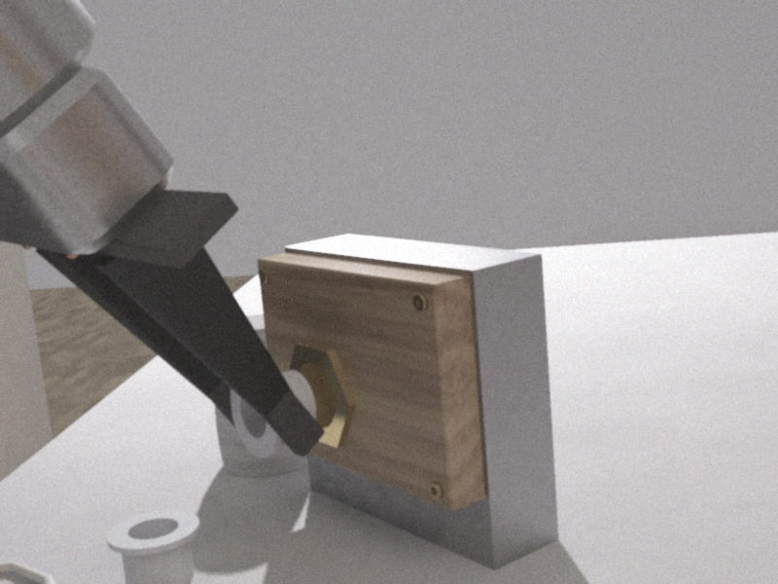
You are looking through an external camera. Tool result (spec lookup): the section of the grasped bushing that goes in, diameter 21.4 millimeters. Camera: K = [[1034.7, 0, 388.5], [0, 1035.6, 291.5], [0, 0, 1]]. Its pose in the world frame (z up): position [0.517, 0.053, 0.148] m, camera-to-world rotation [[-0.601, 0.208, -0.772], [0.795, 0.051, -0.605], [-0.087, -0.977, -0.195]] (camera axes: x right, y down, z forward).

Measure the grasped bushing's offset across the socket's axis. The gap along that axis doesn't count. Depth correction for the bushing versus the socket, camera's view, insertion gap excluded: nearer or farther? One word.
farther
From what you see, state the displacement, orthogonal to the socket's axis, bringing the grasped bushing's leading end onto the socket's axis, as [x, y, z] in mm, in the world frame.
[-0.3, -1.0, 0.0]
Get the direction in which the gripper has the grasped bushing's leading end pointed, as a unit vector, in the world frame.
[-0.97, 0.26, -0.02]
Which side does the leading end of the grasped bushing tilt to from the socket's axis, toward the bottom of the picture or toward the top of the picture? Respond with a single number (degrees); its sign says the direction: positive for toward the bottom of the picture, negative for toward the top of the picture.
+1
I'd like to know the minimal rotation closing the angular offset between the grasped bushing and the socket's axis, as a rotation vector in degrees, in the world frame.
[0, 1, 1]
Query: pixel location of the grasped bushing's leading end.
(297, 401)
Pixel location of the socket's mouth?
(315, 395)
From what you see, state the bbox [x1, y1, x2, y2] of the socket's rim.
[297, 362, 335, 428]
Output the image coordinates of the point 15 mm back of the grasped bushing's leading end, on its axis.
(258, 412)
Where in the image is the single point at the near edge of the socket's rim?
(333, 390)
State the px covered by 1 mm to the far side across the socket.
1.6
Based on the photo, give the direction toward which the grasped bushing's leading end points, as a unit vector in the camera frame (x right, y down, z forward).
[0.79, -0.17, 0.59]
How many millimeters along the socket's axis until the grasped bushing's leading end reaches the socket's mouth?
7.9 mm
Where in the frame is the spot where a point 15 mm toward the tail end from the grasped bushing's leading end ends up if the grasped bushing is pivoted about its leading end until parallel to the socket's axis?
(259, 413)
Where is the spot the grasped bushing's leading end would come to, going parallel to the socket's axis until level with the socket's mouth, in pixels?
(317, 395)
